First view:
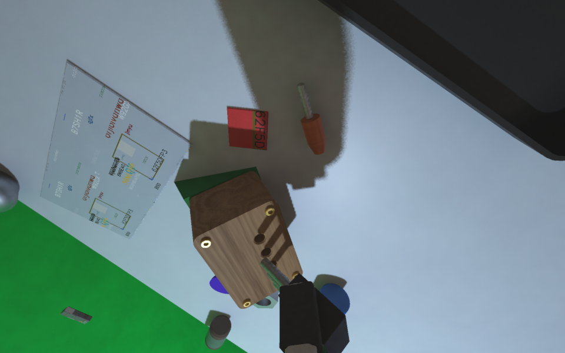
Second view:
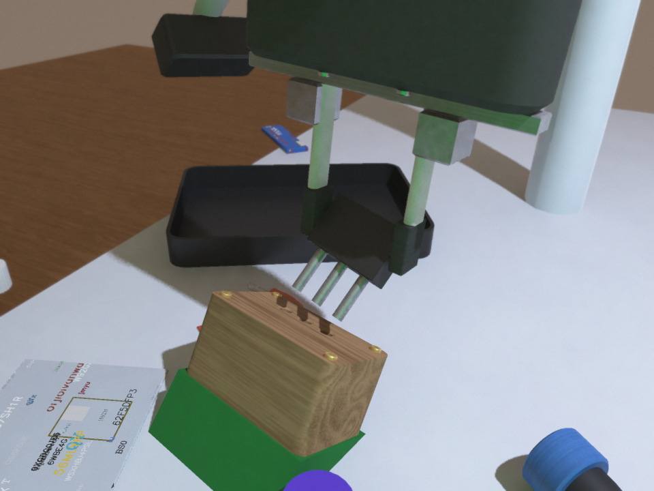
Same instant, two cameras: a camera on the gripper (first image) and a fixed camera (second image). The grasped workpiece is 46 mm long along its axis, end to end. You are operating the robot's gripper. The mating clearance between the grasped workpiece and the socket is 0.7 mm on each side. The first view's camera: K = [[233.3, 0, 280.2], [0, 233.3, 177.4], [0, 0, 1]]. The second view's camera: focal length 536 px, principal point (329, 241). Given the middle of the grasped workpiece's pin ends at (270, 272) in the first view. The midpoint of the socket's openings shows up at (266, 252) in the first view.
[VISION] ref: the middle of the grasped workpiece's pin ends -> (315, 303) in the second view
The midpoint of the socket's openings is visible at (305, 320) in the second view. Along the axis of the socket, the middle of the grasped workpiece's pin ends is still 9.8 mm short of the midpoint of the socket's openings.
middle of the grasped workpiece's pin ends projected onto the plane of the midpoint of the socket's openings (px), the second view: (308, 324)
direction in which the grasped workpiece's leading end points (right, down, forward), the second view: [-0.57, 0.82, -0.07]
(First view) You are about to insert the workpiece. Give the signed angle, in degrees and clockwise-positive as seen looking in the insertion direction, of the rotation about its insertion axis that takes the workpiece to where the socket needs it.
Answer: +3°
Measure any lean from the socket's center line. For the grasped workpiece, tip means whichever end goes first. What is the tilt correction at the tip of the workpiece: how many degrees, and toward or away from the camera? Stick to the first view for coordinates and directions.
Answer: 7° away from the camera
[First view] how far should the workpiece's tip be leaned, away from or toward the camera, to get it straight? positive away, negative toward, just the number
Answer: +7°
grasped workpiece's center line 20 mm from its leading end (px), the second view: (342, 264)
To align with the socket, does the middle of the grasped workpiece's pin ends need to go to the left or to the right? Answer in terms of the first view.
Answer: right
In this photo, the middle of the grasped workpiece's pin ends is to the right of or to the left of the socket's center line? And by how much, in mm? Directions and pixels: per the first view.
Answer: left, 2.6 mm
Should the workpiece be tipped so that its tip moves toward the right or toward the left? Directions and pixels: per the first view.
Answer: Its tip should move toward the right.
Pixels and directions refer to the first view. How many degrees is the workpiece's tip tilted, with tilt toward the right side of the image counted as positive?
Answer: -18°
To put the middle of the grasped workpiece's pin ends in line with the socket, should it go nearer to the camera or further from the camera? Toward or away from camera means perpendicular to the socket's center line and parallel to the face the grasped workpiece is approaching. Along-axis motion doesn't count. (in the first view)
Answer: nearer
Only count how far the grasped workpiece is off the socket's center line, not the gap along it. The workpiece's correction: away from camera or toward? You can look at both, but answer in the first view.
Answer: Toward the camera.
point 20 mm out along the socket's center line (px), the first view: (279, 280)
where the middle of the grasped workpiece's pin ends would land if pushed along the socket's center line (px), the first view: (264, 259)
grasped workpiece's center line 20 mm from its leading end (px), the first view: (295, 298)
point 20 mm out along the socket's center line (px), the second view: (320, 278)
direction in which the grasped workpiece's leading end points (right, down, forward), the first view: [-0.66, -0.38, 0.65]
